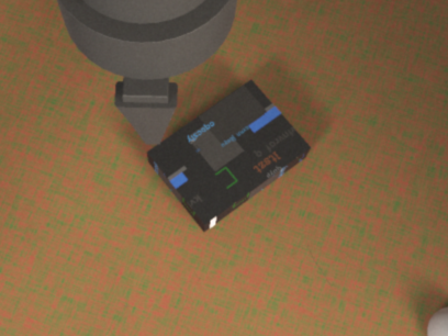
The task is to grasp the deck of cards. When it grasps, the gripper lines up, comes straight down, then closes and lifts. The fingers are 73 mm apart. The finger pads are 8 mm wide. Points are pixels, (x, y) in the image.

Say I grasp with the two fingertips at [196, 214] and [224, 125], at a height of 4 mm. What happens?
A finger hits the deck of cards on the way in.
